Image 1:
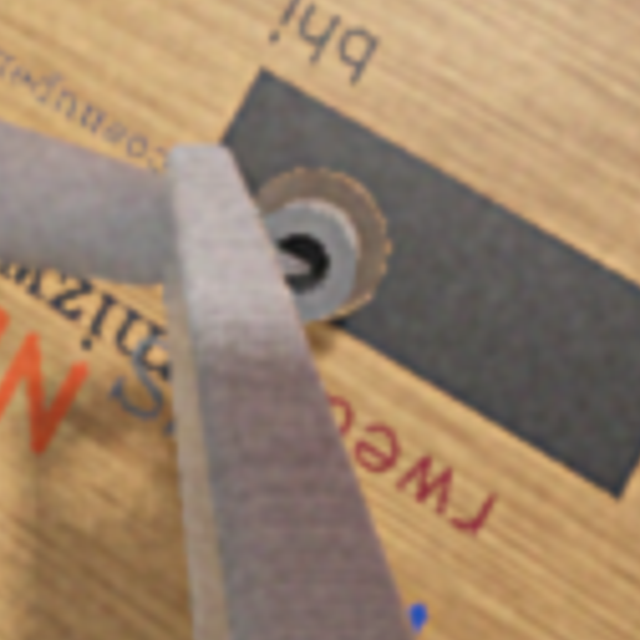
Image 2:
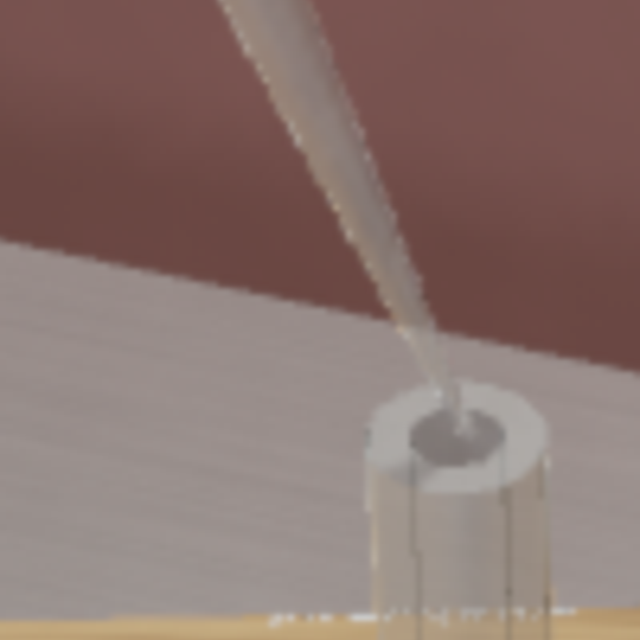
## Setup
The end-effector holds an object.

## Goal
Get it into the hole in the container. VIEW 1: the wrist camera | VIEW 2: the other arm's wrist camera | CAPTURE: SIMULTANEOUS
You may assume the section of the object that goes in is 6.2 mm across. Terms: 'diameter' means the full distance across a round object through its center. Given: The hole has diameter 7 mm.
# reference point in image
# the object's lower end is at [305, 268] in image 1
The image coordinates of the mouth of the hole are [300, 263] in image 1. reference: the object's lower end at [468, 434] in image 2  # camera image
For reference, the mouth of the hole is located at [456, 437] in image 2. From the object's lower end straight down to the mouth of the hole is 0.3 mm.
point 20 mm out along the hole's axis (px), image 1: [293, 272]
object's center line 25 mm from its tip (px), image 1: [230, 249]
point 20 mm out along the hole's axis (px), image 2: [447, 209]
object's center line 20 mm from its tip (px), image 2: [371, 226]
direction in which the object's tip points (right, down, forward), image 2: [0.28, 0.69, 0.67]
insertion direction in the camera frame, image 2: [-0.02, 0.76, 0.65]
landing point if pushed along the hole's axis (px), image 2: [468, 438]
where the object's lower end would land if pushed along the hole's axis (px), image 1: [305, 268]
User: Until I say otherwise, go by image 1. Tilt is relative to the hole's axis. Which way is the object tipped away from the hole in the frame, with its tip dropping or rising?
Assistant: dropping
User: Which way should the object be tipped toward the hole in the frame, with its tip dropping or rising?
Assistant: rising
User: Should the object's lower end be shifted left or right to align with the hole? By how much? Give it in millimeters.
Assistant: left, 0.6 mm
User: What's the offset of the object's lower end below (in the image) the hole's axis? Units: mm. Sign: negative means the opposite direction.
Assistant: 0.6
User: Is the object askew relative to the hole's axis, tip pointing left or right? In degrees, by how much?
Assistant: right, 16.3°
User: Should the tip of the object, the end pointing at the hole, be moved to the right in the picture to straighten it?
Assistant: No
